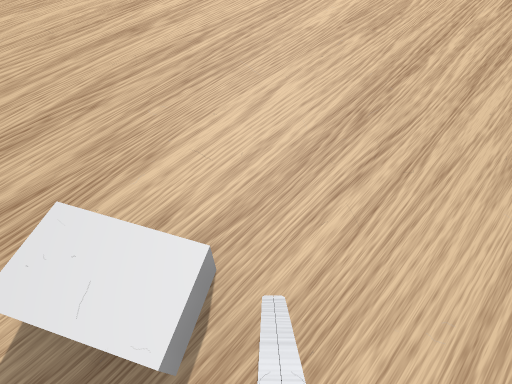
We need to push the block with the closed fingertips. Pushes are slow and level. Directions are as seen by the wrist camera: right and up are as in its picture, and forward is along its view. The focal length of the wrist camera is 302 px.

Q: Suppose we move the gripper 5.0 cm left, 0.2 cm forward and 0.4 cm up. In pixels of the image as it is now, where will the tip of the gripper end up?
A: (168, 290)

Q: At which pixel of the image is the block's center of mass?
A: (113, 284)

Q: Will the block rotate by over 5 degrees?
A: No.

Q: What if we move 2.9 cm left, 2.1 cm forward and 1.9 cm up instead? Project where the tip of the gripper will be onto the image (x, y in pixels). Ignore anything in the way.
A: (217, 251)

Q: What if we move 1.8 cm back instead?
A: (276, 314)

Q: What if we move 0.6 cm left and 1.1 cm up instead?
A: (260, 277)

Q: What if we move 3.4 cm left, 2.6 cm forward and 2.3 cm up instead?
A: (210, 243)
